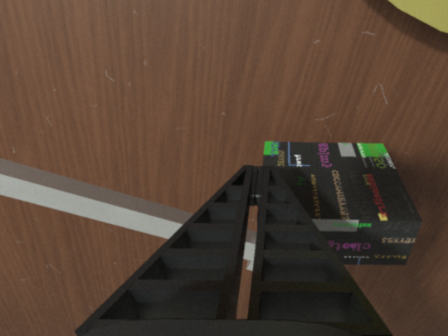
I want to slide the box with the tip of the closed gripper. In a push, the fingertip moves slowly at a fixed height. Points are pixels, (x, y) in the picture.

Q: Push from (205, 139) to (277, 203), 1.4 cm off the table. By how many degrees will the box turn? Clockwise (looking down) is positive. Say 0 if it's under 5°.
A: -42
